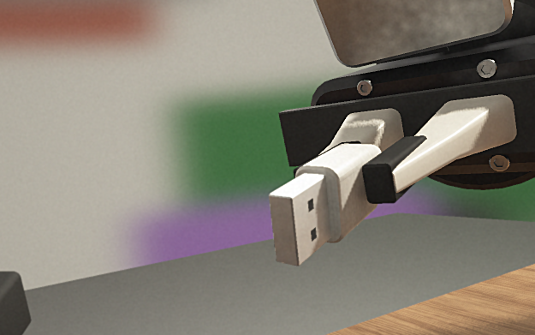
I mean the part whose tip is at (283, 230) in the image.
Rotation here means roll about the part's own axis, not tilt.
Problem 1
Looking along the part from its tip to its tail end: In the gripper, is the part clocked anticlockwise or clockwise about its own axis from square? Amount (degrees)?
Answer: Clockwise, 6°

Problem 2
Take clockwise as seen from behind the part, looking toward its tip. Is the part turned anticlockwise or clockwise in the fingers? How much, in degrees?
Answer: Anticlockwise, 6°

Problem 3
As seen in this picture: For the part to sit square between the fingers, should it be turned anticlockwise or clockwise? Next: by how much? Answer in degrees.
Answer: Anticlockwise, 6°
